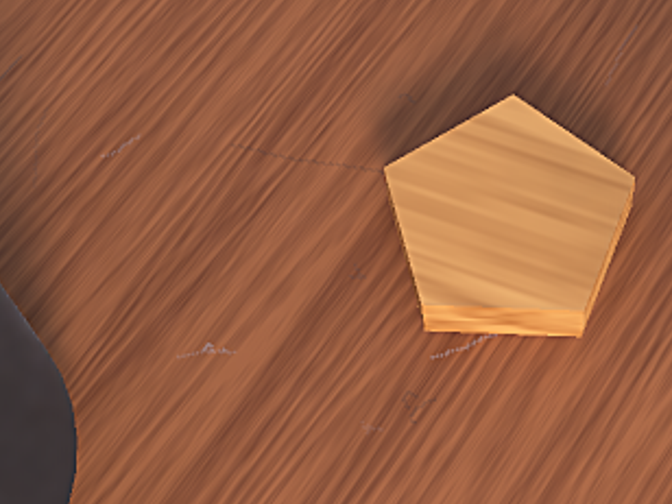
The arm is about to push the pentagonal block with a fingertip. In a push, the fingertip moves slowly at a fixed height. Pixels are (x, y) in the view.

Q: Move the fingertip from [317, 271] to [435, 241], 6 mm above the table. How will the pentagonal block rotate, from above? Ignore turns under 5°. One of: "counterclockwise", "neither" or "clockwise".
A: neither

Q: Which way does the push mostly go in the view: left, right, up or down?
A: right
